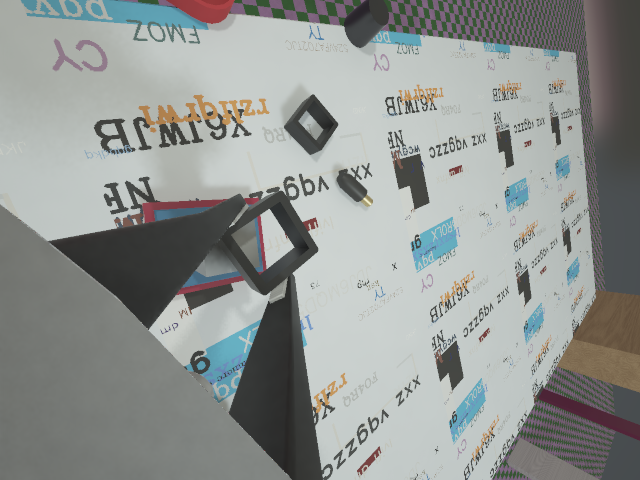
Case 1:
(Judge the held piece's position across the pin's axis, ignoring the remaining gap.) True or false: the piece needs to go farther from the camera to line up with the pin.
False
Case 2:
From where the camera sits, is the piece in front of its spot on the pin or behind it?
behind
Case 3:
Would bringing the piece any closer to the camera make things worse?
No
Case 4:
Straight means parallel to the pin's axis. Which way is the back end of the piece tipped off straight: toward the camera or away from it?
The back end is tipped toward the camera.
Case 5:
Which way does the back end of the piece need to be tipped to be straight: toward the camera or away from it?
The back end needs to be tipped away from the camera.
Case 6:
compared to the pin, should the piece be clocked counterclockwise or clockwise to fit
clockwise
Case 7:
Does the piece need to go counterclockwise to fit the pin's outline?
No
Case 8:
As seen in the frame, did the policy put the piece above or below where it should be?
Above
